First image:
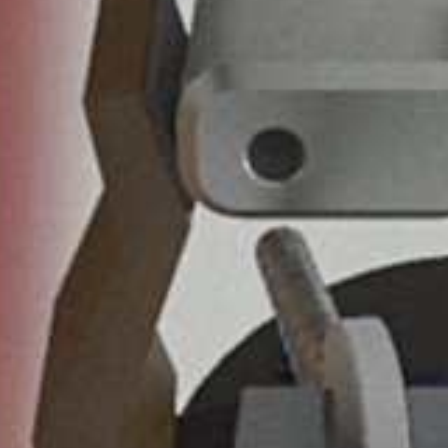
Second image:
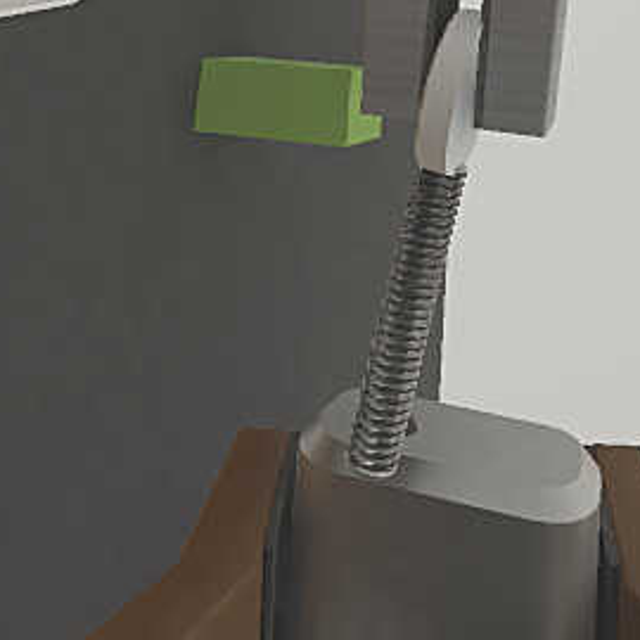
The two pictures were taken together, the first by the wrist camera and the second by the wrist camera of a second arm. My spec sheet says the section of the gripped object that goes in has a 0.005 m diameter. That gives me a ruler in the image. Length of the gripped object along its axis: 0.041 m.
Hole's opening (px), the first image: (275, 156)
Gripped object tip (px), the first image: (280, 249)
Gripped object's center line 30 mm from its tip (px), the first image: (350, 432)
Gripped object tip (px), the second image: (370, 462)
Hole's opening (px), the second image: (391, 422)
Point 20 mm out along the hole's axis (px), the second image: (409, 209)
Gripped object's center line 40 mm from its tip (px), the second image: (477, 23)
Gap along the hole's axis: 0.1 cm
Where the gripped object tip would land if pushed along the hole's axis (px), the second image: (369, 469)
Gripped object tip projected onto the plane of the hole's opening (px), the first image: (280, 246)

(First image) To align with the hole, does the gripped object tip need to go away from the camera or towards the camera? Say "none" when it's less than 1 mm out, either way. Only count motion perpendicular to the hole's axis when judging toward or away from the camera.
Towards

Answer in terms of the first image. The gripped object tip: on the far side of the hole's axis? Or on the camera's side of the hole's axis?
Far side

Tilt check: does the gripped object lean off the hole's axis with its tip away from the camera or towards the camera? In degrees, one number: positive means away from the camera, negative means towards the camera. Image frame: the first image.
1

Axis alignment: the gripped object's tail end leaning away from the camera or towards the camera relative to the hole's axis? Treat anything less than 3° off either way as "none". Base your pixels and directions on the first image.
none
